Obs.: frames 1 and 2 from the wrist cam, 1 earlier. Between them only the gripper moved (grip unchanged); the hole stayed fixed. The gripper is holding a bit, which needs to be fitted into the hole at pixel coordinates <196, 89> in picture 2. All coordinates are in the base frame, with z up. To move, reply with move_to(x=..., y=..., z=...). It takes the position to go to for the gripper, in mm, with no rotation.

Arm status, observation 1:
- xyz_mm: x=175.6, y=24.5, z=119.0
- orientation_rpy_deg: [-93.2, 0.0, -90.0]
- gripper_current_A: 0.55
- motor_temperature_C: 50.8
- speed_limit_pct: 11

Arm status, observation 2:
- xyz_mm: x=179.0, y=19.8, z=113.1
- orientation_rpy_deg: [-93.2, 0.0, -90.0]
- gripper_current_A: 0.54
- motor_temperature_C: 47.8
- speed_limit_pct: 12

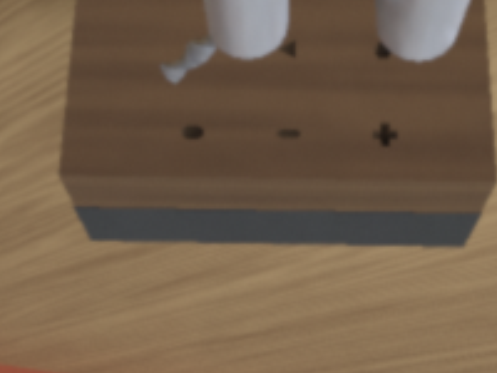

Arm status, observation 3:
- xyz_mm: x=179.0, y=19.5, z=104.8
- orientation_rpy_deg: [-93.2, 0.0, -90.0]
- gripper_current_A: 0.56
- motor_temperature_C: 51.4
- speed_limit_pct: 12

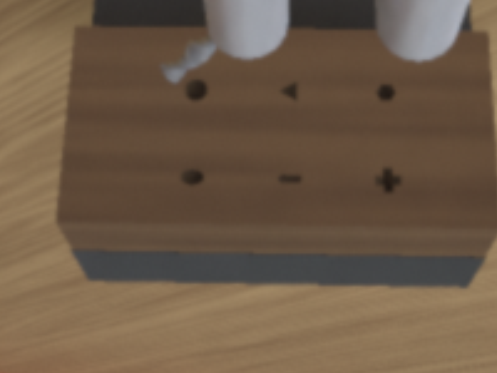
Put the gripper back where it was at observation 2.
move_to(x=179.0, y=19.8, z=113.1)
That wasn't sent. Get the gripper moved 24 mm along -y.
move_to(x=179.0, y=-4.5, z=104.8)
